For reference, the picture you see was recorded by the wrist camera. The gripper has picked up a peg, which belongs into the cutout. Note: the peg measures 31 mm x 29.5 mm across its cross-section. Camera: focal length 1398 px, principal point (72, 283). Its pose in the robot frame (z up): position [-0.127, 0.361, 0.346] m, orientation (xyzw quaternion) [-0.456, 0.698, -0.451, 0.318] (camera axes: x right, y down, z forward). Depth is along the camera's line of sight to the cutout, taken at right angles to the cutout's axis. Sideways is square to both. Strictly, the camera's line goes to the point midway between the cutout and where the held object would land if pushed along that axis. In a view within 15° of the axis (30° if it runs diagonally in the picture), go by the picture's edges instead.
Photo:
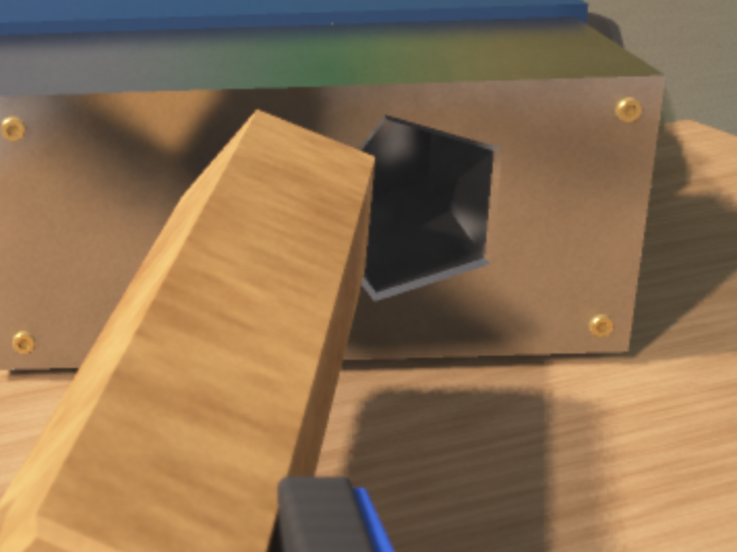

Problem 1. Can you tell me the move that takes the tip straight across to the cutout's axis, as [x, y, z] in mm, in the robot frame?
[-9.1, -22.1, -7.4]
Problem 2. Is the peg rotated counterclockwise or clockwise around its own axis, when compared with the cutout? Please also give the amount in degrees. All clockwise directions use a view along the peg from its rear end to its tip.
Clockwise, 1.8°
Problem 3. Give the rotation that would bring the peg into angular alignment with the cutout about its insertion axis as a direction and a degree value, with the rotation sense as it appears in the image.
anticlockwise 1.8 deg
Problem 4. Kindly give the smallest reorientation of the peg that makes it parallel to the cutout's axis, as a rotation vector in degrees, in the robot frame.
[1, 1, 16]
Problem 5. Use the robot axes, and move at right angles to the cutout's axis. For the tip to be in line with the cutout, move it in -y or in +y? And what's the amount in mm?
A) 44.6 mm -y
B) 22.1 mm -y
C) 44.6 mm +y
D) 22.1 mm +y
B
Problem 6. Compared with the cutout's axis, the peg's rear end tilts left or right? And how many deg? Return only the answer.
Left, 15.0°
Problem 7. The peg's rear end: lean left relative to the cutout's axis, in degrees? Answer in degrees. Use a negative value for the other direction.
15.0
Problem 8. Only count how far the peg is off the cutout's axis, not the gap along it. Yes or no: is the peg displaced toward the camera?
Yes
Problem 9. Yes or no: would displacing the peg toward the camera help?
No
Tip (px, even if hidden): (285, 204)
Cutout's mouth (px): (412, 209)
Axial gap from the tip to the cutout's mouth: 15.8 mm
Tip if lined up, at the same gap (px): (434, 243)
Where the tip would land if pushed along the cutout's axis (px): (272, 172)
